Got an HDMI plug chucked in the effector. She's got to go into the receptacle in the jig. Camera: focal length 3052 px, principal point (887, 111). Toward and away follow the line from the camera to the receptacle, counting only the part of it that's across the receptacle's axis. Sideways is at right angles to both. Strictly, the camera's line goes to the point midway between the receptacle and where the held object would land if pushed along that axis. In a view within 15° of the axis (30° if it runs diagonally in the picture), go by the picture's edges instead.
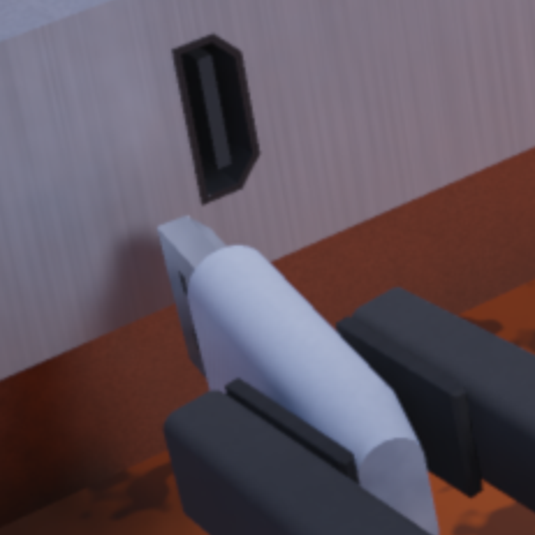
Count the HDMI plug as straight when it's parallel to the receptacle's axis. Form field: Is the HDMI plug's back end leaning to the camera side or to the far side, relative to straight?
The back end leans 4° to the camera side.

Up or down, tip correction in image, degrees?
Down 5°

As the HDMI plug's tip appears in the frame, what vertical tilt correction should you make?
Tip tilted down

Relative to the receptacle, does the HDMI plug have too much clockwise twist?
No.

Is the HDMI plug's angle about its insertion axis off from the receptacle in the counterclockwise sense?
Yes.

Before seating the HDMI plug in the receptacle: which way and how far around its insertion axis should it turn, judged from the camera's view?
clockwise 2°

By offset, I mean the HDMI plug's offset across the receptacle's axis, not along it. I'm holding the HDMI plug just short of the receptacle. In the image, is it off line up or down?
down

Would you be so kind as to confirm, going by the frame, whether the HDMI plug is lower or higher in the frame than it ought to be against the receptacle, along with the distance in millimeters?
Lower, 12.8 mm

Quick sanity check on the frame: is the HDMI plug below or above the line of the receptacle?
Below
